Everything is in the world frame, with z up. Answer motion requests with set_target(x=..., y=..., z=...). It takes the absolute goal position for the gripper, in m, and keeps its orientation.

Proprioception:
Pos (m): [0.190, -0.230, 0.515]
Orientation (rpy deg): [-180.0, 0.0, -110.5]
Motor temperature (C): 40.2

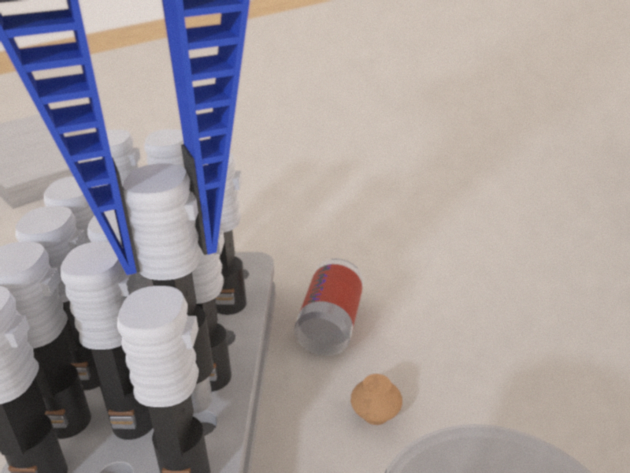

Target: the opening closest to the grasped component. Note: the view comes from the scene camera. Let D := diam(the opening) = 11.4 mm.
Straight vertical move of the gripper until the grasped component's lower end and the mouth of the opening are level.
set_target(x=0.190, y=-0.230, z=0.504)
